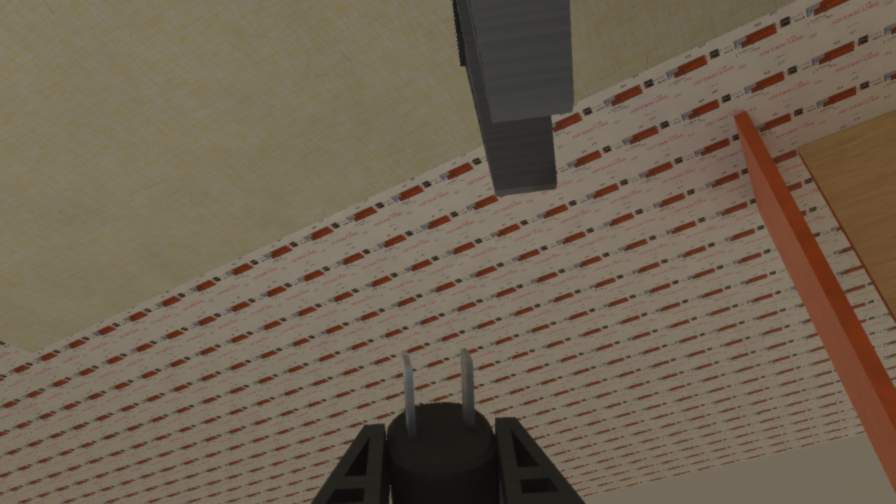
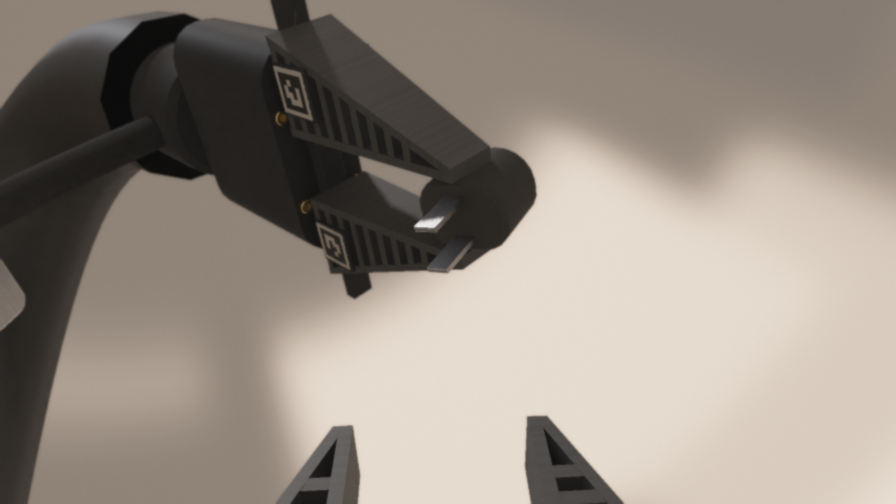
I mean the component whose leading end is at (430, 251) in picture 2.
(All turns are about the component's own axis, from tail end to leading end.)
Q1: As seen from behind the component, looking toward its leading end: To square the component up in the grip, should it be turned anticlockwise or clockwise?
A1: anticlockwise

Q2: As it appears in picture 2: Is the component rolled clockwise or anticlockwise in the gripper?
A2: anticlockwise

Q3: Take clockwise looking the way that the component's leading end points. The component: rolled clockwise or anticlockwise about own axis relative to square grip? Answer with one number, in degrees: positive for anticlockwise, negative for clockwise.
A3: -8.4

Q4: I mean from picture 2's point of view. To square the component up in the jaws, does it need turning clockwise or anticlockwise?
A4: clockwise

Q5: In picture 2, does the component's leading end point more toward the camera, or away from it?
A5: toward
